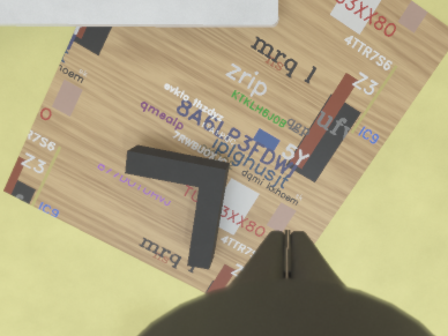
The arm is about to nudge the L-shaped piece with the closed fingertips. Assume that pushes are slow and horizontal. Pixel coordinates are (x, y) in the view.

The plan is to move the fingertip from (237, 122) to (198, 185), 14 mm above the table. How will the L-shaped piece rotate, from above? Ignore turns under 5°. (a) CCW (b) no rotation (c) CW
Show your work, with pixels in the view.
In the view, it goes mostly down.
The center of mass is at (192, 195).
The push's line passes through the center of mass.
Pushing down, through the center of mass, slides it with almost no turn.
Answer: b
